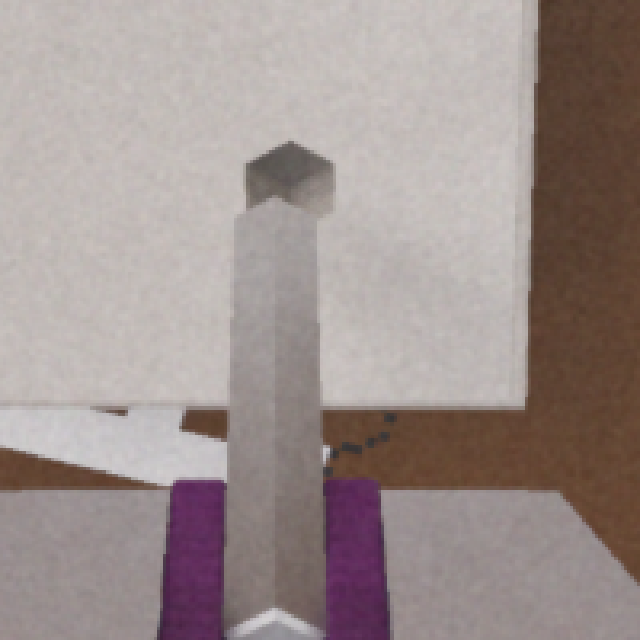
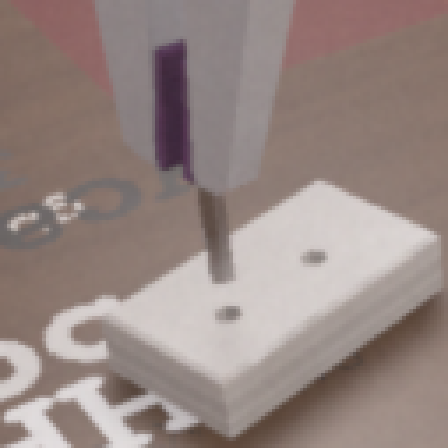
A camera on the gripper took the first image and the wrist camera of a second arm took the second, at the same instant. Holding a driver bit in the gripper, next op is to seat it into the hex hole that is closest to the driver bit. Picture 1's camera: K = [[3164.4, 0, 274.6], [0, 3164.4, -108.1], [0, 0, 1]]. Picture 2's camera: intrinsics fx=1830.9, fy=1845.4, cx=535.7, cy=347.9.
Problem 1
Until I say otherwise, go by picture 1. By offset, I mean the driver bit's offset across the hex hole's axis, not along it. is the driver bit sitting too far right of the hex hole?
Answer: no
